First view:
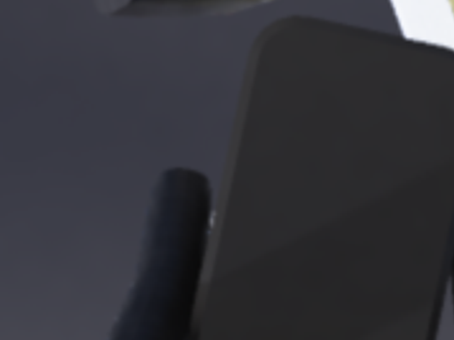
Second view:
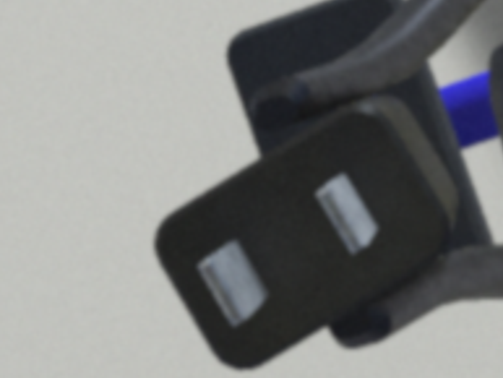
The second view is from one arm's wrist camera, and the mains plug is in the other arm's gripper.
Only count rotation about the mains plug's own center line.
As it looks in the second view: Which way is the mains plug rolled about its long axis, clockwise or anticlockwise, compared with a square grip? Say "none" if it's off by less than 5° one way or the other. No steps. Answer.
Anticlockwise
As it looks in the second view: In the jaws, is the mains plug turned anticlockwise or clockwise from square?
Anticlockwise
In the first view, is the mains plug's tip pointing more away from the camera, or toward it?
Away
